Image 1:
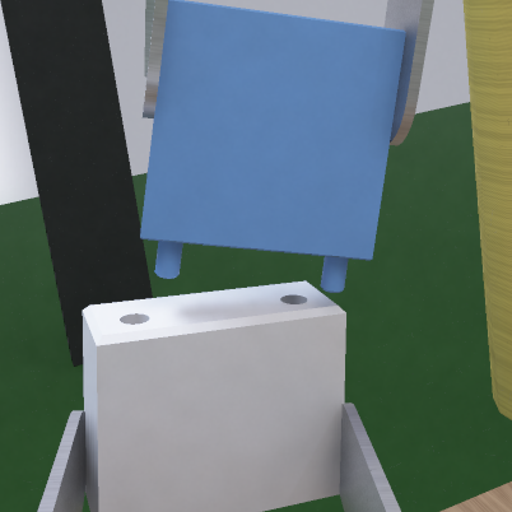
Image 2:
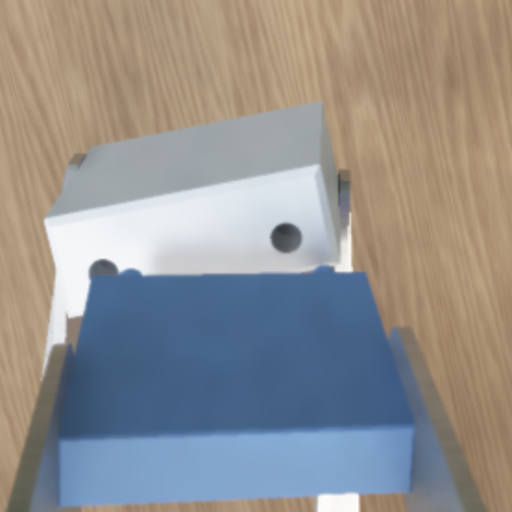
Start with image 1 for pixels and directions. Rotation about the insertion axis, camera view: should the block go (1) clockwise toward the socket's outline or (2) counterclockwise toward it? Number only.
2

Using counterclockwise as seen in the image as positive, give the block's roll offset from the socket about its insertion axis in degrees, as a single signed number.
-14

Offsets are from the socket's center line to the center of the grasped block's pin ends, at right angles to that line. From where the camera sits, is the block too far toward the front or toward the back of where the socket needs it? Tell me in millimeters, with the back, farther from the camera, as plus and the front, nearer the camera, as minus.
-0.8 mm

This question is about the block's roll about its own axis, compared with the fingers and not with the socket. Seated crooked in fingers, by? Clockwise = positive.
+2°

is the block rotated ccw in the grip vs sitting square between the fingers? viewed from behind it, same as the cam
no

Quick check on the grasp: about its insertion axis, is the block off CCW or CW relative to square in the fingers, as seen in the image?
CW

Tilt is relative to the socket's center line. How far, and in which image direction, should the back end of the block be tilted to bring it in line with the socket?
7° to the left

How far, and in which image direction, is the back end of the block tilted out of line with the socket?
7° to the right

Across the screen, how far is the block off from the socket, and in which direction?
7.0 mm to the right

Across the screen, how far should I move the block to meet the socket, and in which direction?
7.0 mm to the left
